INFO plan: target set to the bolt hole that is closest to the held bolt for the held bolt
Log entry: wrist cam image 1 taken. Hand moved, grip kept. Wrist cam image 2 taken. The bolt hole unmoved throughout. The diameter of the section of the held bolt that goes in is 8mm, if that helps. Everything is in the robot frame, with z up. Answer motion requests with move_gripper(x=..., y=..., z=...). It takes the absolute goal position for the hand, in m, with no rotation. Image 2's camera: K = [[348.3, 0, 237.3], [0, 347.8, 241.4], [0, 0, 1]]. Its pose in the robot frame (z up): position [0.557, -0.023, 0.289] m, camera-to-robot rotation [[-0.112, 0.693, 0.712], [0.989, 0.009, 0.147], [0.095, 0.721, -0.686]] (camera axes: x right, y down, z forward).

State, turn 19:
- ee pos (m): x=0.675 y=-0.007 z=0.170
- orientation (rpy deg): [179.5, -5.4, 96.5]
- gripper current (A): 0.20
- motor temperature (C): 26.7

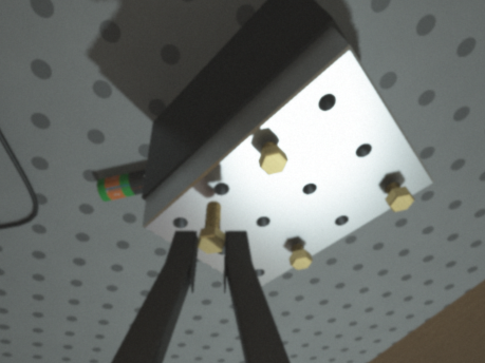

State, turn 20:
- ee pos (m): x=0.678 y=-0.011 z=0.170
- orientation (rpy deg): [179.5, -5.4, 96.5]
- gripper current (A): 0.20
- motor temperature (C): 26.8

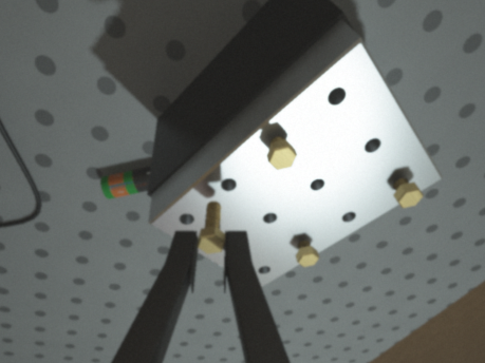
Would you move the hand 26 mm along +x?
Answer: move_gripper(x=0.704, y=-0.011, z=0.170)

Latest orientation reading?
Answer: [179.5, -5.4, 96.5]
